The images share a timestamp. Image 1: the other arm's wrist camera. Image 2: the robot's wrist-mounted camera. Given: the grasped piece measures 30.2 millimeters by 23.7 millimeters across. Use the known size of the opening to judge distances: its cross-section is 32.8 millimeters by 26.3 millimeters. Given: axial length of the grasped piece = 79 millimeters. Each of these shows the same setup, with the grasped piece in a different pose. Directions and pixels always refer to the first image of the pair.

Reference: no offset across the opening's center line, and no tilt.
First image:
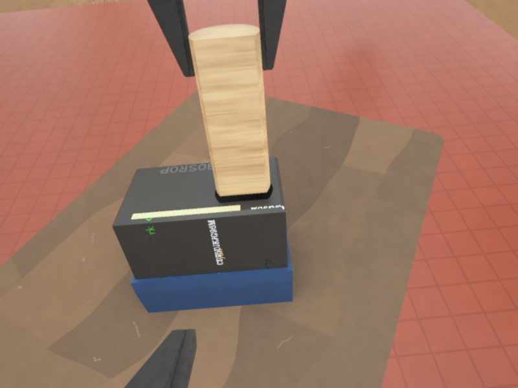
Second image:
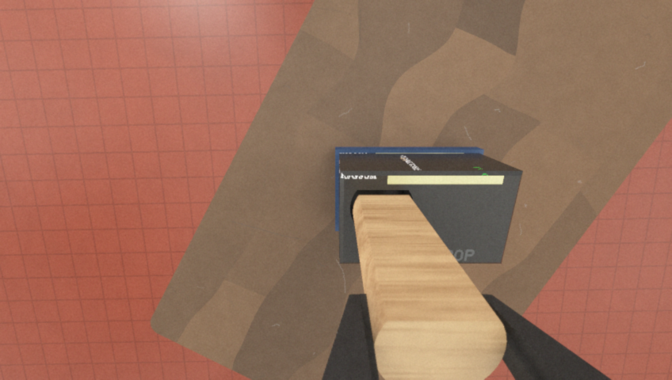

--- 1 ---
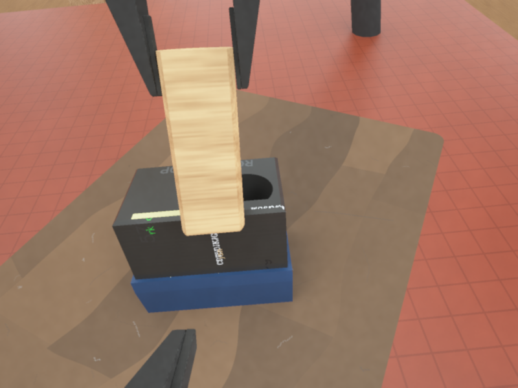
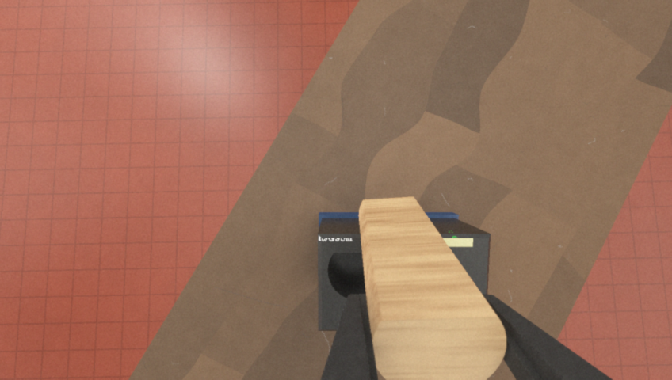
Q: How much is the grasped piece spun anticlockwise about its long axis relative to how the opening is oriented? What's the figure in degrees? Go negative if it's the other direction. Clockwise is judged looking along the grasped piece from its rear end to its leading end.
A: 5
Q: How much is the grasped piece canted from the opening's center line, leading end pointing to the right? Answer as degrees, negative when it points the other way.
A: -4
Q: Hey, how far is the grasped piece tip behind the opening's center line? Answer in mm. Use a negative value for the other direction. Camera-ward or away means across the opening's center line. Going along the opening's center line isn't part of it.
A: -28.8
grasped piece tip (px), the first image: (213, 224)
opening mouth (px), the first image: (243, 190)
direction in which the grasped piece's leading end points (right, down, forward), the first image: [0.04, 0.91, 0.41]

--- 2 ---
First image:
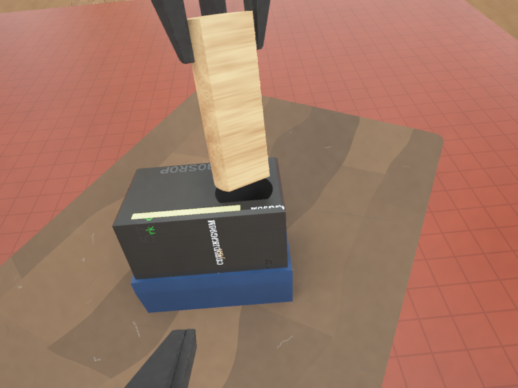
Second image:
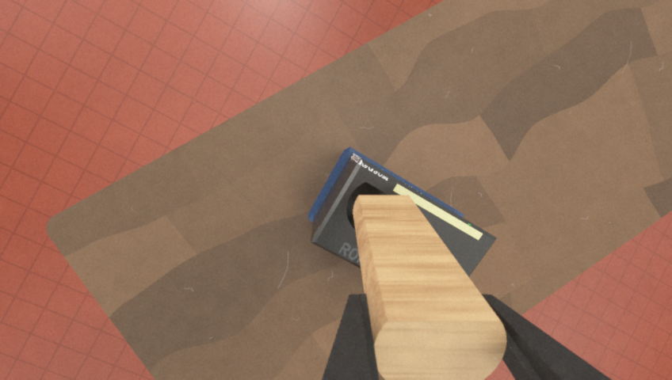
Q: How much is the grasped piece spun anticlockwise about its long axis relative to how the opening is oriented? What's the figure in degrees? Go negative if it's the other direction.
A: 30
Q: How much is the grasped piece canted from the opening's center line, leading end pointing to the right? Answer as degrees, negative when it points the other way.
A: 1
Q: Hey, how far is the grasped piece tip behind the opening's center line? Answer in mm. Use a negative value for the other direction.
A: -2.1
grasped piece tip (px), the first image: (241, 178)
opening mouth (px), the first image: (243, 190)
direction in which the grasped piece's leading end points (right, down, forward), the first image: [0.11, 0.87, 0.49]

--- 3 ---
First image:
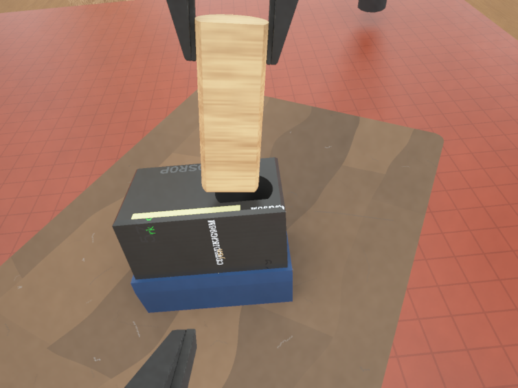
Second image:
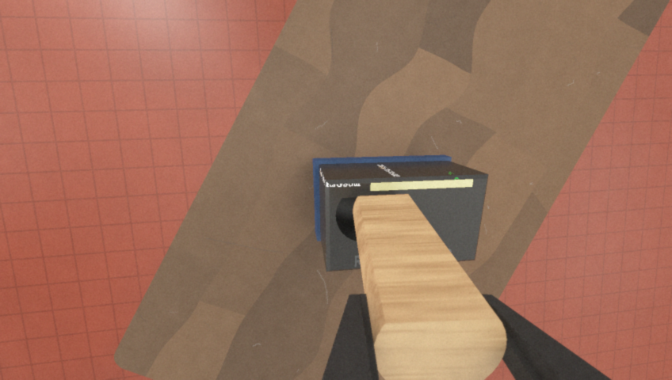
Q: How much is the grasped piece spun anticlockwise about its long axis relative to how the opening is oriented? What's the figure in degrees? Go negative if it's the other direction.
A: 3
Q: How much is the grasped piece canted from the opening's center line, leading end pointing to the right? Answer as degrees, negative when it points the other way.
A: -8
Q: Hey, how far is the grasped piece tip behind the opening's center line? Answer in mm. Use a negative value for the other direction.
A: -4.4
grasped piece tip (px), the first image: (230, 183)
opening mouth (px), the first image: (243, 190)
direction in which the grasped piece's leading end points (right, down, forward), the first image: [-0.06, 0.83, 0.56]
